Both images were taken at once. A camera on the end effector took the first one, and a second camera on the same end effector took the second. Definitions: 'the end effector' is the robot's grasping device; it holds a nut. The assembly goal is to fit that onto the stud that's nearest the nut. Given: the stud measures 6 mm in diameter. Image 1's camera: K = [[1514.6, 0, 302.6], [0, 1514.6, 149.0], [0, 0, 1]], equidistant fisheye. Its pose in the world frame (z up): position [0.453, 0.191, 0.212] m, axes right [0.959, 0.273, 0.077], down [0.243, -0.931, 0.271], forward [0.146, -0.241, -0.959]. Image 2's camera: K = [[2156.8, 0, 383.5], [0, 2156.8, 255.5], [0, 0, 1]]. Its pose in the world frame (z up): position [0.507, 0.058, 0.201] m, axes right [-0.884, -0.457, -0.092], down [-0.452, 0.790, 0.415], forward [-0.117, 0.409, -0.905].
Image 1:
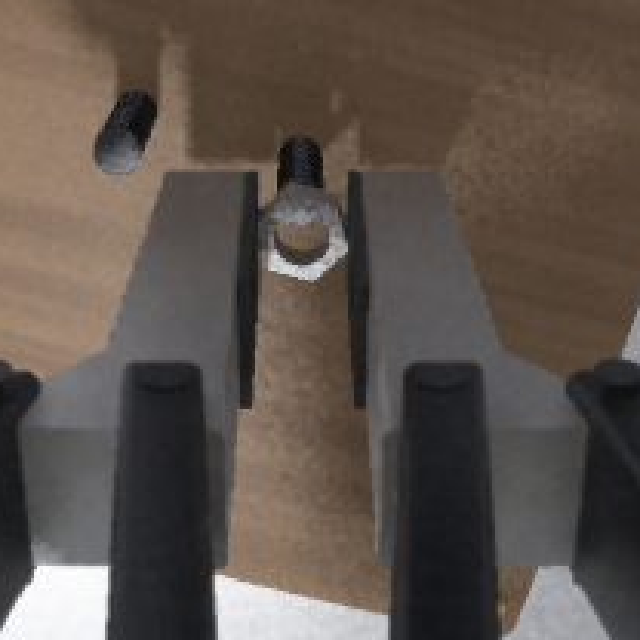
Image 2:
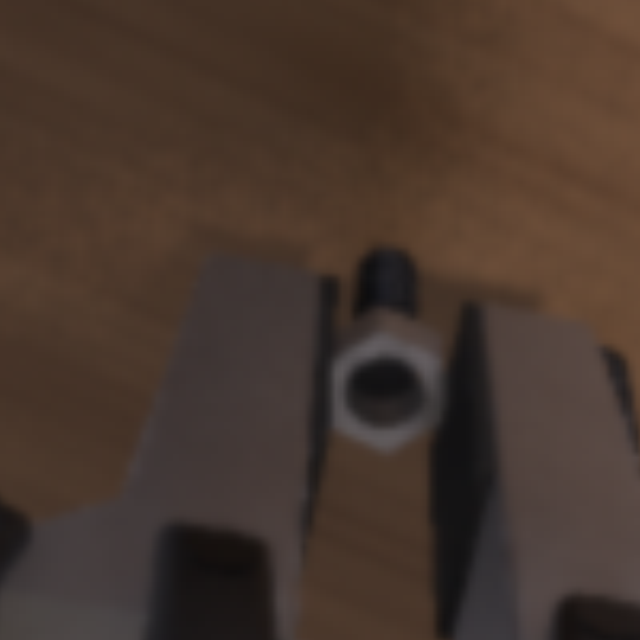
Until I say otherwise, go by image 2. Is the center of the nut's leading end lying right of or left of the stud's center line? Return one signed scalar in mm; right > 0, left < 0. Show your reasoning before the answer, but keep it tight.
Leading end at [383, 363], stud at [381, 387]
Gap along the axis ≈ 0.4 mm
Pushed straight on, it lands at [383, 361]
Its miss has a component of 0.4 px right
Scale that way ≈ 11.93 px/mm
Offset = 0.4 / 11.93 = 0.0 mm
Answer: 0.0
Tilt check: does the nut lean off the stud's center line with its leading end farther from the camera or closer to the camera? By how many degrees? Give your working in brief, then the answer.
If it were straight, the nut would be seen about 30° from end-on
It's seen about 28° from end-on
Its back end leans 30 - 28 = 2° closer to the camera, so its leading end points farther from the camera
Answer: 2 degrees farther
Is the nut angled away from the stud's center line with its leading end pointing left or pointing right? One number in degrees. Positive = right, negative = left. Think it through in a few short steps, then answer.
Leading end at [383, 363]
10 mm back along its center line: [386, 422]
If it were straight, that would be at [380, 425]
The difference has a component of 5.2 px right
At about 12.63 px/mm, that's 5.2 / 12.63 = 0.4 mm
Its back end leans asin(0.4 / 10) = 2° that way, so its leading end points left
Answer: -2
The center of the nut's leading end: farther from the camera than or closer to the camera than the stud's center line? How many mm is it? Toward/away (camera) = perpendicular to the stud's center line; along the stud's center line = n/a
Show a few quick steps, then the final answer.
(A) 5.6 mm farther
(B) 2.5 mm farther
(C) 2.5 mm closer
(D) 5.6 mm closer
Image 2: leading end at [383, 363], stud at [381, 387]
Image 1: leading end at [303, 223], stud at [300, 202]
Let g be the gap along the axis, d the offset away from image 2's camera, and s the offset to the right in image 2
s ≈ 0.0 mm
In image 2 it looks -2.0 mm out along the axis: 0.5 g + 0.86 d = -2.0
In image 1 it looks 2.5 mm out along the axis: 0.28 g - 0.94 d + 0.16 s = 2.5
Solving: g = 0.4 mm, d = -2.5 mm
Answer: C
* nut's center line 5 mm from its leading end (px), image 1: [301, 238]
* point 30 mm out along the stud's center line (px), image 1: [299, 287]
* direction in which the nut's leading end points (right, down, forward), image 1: [0.04, -0.29, 0.96]
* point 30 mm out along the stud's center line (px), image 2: [372, 598]
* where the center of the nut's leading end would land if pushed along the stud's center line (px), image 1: [303, 222]
